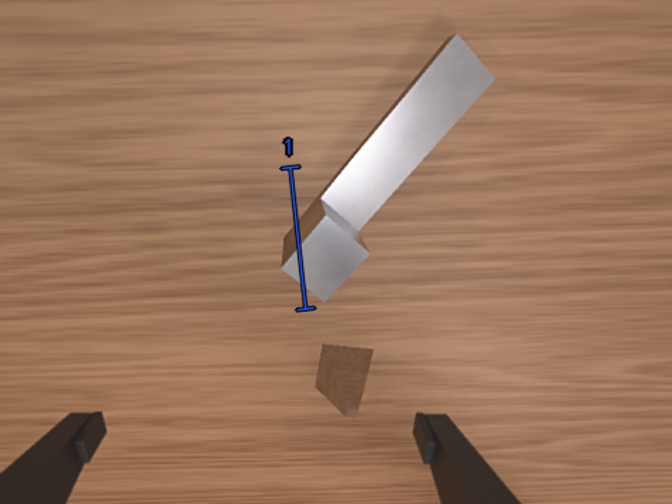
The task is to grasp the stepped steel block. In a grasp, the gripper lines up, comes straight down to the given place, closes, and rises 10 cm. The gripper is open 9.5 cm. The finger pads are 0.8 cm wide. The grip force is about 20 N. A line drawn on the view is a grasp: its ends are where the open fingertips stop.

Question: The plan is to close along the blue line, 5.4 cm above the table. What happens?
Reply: It slips out as the fingers close.
